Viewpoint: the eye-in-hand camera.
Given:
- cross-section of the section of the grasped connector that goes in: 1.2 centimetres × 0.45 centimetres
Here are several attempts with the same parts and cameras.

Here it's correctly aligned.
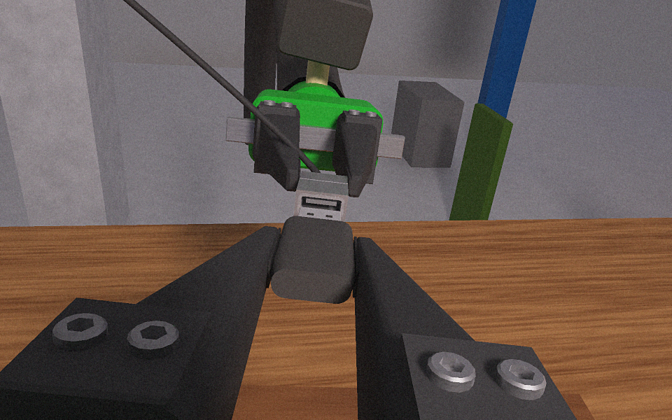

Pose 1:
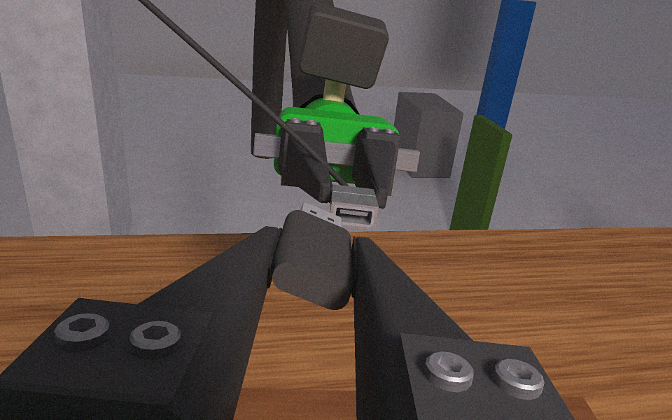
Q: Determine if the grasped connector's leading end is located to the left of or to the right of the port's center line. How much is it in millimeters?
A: Left, 10.8 mm

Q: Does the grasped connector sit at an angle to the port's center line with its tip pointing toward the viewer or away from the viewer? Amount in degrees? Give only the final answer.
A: Toward, 1°

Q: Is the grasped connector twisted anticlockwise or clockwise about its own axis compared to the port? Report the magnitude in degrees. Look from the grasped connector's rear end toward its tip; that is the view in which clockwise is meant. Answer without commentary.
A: Clockwise, 17°

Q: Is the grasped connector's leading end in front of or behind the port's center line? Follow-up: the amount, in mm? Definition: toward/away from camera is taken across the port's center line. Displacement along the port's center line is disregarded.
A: In front, 8.3 mm
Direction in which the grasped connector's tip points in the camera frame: [0.01, -0.32, 0.95]

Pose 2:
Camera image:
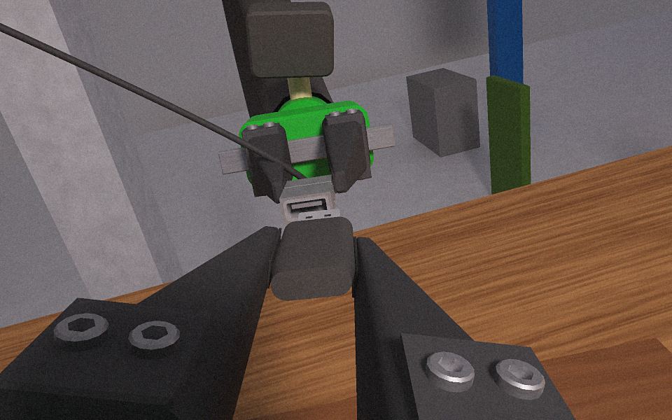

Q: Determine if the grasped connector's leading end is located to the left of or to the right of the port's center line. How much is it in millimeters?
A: Right, 4.5 mm

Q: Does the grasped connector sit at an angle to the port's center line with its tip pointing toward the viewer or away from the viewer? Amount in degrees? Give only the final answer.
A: 0°

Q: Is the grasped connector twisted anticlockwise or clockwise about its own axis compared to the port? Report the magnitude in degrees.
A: Clockwise, 2°

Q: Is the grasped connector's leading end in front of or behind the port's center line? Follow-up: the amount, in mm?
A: In front, 1.3 mm
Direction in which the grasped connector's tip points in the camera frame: [0.01, -0.30, 0.96]

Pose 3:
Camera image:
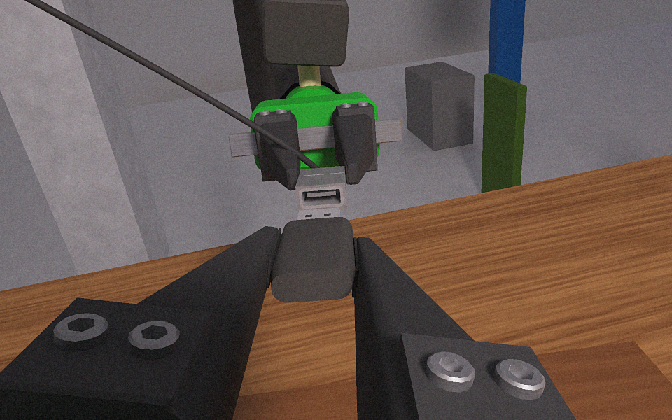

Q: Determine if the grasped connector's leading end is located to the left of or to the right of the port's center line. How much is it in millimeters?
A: Right, 0.2 mm

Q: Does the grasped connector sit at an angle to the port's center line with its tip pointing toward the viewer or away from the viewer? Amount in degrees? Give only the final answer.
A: 0°

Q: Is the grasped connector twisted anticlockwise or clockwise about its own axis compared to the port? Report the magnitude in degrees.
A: 0°

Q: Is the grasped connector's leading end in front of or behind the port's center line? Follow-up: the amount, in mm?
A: Behind, 0.1 mm
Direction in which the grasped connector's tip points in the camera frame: [0.01, -0.32, 0.95]

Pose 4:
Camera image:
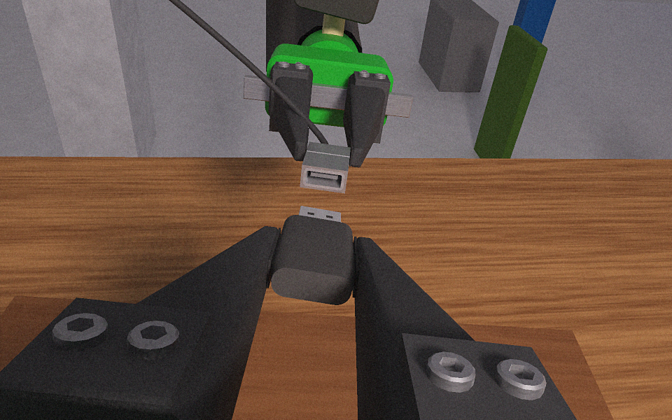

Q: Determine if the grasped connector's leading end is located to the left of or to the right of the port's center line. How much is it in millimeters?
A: Right, 1.0 mm

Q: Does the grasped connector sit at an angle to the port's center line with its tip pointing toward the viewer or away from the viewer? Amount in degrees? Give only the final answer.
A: Away, 10°

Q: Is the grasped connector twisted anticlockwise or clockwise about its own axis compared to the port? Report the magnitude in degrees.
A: Clockwise, 3°

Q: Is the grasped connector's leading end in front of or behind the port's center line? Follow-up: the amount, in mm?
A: In front, 2.6 mm
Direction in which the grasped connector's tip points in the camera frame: [0.01, -0.32, 0.95]

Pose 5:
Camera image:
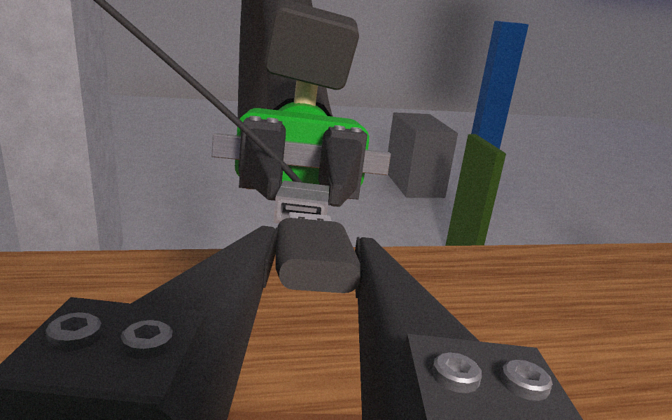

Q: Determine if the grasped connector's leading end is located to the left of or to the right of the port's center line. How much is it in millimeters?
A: Right, 3.0 mm

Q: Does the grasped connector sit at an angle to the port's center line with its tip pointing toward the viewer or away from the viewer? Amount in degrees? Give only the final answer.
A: Away, 3°

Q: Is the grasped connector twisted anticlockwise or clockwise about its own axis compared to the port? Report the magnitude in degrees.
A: 0°
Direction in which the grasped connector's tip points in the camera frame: [-0.10, -0.24, 0.97]

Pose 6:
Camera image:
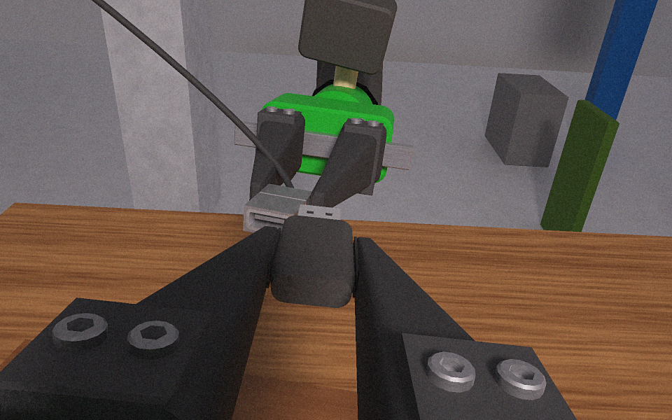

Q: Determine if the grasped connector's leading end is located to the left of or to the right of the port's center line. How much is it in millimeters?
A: Right, 17.2 mm

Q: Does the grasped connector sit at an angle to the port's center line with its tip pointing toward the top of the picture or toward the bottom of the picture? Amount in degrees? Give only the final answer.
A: Up, 1°

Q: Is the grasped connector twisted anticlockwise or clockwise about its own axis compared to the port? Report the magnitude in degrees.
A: 0°

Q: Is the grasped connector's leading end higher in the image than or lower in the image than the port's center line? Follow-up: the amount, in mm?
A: Higher, 5.7 mm
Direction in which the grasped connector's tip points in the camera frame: [0.01, -0.36, 0.93]

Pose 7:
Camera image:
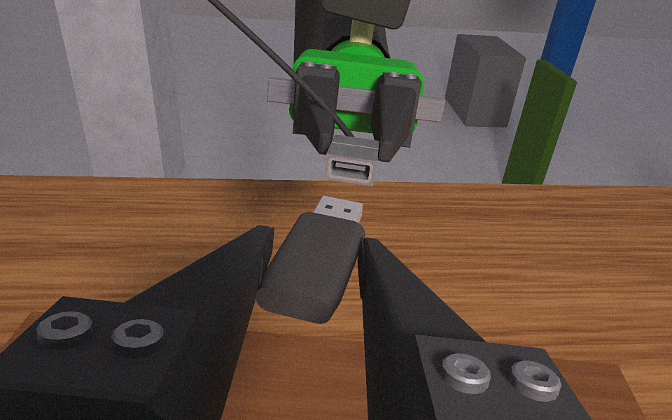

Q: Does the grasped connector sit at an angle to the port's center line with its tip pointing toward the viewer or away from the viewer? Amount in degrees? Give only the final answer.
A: Toward, 8°

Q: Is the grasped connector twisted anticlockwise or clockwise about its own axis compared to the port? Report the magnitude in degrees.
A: Anticlockwise, 1°

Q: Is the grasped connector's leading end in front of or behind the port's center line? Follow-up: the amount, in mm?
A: Behind, 4.2 mm
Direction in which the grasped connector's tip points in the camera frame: [0.25, -0.49, 0.83]
